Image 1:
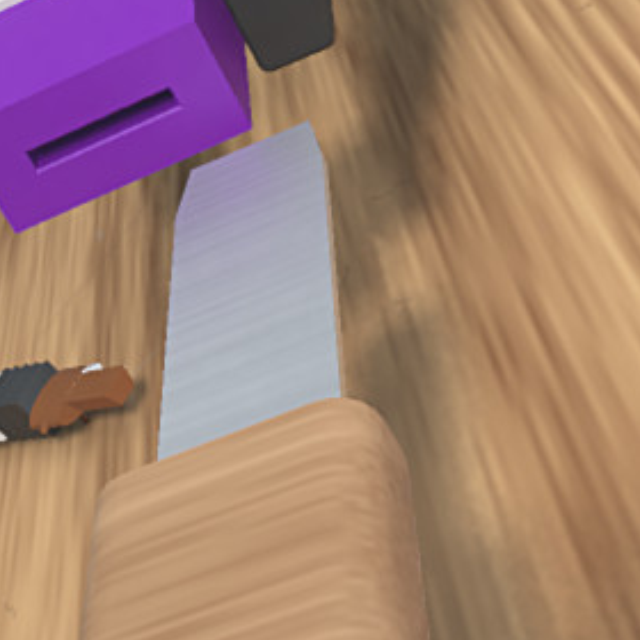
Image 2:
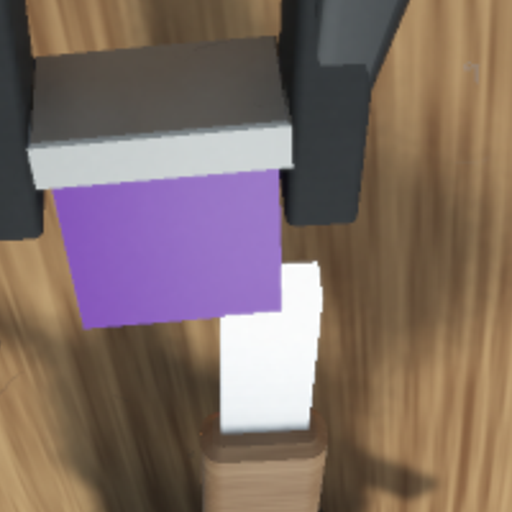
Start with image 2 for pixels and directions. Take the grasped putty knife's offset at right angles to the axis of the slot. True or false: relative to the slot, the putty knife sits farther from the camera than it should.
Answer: True

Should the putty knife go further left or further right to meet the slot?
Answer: left

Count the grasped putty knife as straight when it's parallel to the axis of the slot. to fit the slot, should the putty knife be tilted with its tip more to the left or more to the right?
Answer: left

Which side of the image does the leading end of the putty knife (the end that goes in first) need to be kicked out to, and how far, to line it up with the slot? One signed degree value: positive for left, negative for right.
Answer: 3°

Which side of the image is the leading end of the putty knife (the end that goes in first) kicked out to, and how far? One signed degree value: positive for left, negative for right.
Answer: -3°
